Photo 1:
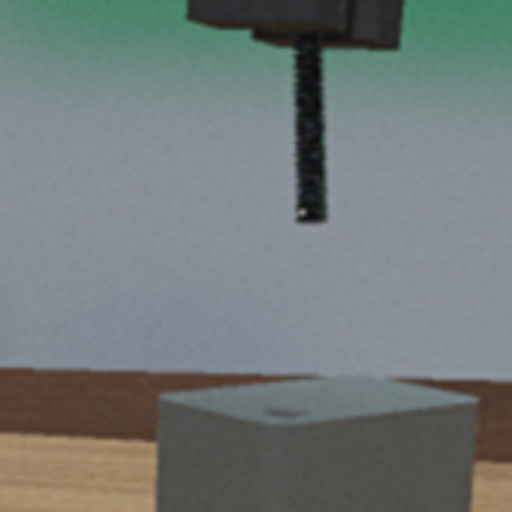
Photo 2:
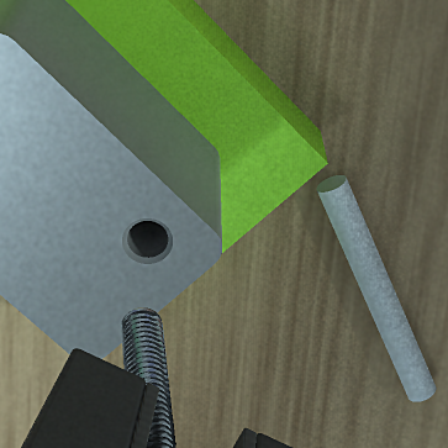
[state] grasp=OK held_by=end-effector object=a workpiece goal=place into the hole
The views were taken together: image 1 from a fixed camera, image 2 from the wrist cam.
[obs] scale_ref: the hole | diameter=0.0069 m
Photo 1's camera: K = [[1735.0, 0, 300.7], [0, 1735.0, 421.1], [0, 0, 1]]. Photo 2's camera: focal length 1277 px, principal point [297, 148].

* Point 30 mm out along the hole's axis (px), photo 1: [292, 242]
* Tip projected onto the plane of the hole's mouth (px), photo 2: [151, 223]
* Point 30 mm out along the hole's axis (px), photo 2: [138, 330]
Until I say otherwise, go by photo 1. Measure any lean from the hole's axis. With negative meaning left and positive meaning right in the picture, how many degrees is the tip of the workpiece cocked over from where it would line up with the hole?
4°
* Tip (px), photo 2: [141, 323]
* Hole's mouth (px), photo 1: [285, 412]
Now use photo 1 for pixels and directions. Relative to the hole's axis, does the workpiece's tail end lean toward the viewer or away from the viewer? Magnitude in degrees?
Toward, 5°
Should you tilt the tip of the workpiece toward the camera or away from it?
toward
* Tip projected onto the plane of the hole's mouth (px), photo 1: [303, 413]
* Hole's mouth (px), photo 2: [147, 241]
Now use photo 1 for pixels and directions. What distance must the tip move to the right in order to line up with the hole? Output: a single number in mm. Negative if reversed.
-3.2
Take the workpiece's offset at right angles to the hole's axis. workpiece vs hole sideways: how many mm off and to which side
3.2 mm, right
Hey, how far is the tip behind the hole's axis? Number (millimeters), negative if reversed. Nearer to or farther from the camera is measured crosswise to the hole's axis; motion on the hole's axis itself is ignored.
-0.7
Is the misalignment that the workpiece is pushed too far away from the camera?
No
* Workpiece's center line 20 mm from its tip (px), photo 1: [309, 105]
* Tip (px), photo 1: [312, 222]
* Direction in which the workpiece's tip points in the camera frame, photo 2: [-0.16, -0.43, 0.89]
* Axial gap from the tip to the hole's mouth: 33.6 mm
